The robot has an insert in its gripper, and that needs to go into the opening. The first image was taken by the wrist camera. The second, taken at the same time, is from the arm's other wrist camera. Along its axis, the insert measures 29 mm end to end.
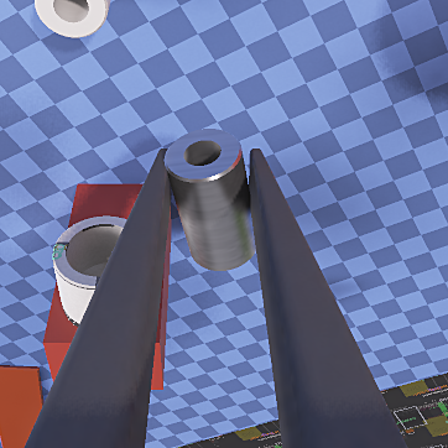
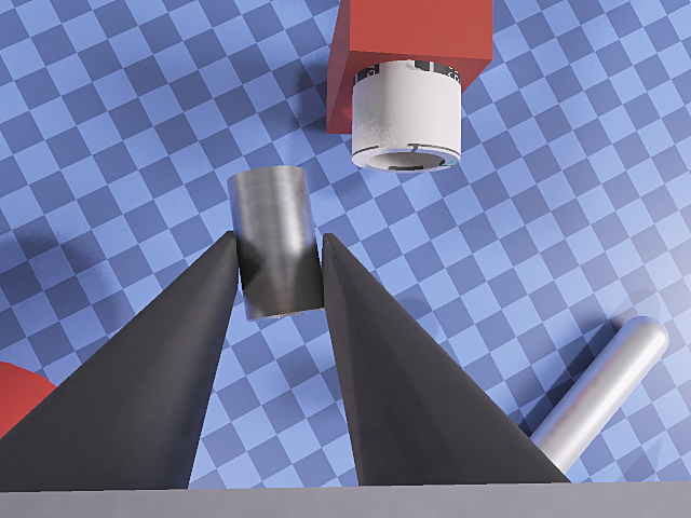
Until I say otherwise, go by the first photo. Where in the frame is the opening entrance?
(101, 249)
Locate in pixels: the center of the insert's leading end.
(223, 243)
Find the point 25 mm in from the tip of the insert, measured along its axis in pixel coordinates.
(205, 166)
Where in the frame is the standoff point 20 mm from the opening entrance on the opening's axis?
(92, 188)
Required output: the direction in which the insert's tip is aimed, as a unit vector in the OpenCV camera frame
[0.17, 0.74, 0.65]
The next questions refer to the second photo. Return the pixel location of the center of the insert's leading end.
(266, 177)
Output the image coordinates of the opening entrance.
(405, 161)
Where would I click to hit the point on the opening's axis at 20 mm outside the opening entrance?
(404, 253)
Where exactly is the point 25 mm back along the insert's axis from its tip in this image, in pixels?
(284, 296)
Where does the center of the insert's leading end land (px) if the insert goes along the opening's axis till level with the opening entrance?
(267, 152)
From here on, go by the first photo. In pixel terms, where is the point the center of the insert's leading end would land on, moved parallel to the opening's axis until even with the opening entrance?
(223, 257)
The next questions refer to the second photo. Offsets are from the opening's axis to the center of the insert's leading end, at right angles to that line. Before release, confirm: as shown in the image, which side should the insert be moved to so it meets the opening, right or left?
Right
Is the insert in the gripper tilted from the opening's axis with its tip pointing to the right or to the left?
Left
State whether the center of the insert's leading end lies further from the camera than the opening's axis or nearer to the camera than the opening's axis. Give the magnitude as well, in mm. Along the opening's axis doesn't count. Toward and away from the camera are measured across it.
Nearer, 5.6 mm
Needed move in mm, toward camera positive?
-5.6 mm
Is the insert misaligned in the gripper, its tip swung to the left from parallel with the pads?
Yes
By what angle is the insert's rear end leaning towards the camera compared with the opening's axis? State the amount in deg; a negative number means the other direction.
1
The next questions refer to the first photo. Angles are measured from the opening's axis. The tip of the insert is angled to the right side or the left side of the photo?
It is angled to the right side.
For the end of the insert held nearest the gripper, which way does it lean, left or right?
left
